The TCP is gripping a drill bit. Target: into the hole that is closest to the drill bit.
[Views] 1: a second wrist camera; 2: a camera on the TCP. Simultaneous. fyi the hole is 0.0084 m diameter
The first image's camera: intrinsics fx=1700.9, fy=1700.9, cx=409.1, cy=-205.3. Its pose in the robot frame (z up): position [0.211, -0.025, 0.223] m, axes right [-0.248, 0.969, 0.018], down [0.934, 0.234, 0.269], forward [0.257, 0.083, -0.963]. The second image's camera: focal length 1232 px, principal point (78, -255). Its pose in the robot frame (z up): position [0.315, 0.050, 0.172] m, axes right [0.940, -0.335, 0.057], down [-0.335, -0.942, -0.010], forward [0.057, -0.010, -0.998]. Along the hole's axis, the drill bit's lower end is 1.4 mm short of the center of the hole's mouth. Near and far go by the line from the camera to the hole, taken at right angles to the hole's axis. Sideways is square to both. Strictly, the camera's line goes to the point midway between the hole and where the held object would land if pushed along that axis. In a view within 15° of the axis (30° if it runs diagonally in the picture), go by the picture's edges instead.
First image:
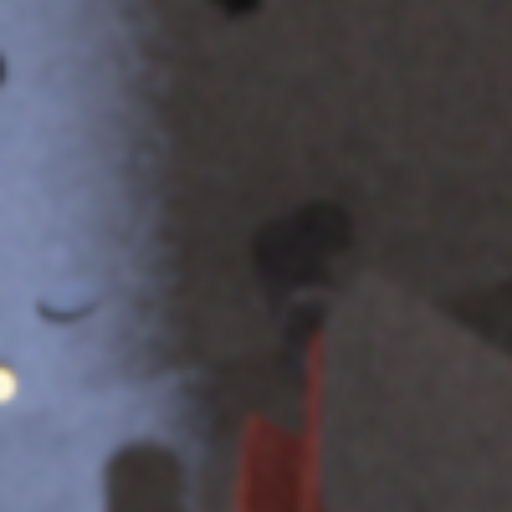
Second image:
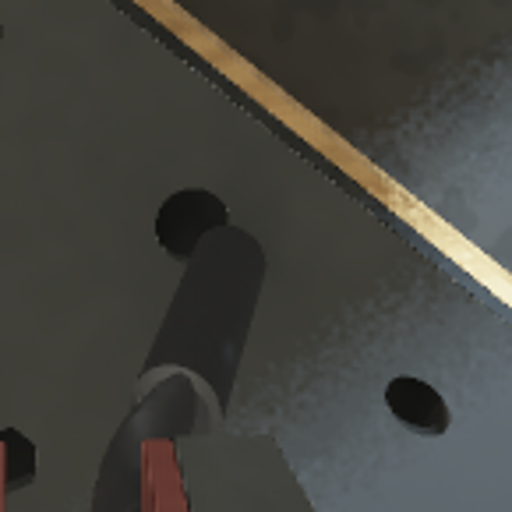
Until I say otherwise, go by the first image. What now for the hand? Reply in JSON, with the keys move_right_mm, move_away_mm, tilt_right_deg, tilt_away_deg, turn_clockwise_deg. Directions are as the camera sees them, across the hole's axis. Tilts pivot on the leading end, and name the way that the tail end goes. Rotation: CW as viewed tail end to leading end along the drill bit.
{"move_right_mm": 4.6, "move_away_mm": -1.9, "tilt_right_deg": -8, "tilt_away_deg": 17, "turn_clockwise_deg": 0}
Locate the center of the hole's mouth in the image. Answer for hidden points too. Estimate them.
(320, 230)
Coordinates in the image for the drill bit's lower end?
(281, 248)
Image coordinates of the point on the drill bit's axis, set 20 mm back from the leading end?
(301, 293)
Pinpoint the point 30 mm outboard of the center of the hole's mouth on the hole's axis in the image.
(311, 377)
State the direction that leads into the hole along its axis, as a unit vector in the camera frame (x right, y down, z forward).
[-0.02, -0.27, 0.96]
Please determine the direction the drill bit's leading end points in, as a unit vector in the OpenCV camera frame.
[-0.18, 0.01, 0.98]
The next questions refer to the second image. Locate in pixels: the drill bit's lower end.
(230, 258)
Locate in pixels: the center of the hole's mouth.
(193, 226)
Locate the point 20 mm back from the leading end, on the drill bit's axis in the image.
(199, 345)
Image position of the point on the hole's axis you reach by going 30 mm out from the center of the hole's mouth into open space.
(244, 357)
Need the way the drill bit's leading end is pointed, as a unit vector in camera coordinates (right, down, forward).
[0.27, -0.01, 0.96]
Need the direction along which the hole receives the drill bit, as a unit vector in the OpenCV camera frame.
[-0.06, 0.01, 1.00]
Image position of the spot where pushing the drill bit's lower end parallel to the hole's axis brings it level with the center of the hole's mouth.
(228, 253)
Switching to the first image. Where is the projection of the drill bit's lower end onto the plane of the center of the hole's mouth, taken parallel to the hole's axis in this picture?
(282, 242)
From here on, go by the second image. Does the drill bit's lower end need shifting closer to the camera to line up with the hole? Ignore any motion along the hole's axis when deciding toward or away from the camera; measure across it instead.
Yes
